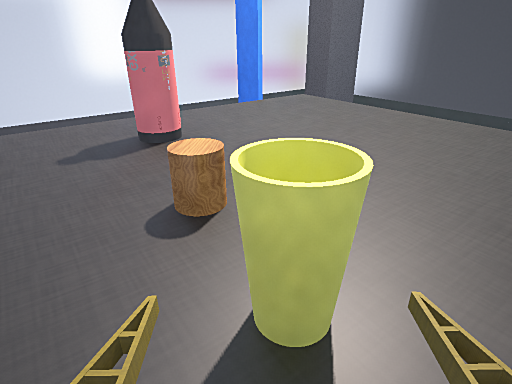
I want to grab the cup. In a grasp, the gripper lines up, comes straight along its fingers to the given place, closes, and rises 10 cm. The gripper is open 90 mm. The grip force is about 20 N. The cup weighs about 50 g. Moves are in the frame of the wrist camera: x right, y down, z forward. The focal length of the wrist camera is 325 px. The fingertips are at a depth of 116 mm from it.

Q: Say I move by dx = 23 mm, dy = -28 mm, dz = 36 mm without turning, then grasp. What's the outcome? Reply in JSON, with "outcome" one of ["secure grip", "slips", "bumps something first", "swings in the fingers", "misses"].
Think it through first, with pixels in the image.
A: Open fingertips: (231, 217) and (422, 214)
Their height above the table: 66 mm
Way in: clear.
The fingers overlap it by 25 mm from their tips.
Width at the pads: 56 mm
Once gripped, the pads press on it about 10° from head-on.
Weight: about 50 g
Center of mass: (295, 247)
The pads can hold that.
Answer: {"outcome": "secure grip"}

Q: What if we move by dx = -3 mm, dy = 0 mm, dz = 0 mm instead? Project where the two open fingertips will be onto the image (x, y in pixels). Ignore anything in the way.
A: (150, 303) and (401, 299)

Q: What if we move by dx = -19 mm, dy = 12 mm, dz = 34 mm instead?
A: (138, 303) and (333, 300)

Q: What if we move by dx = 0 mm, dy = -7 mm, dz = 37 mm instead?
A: (181, 262) and (372, 259)
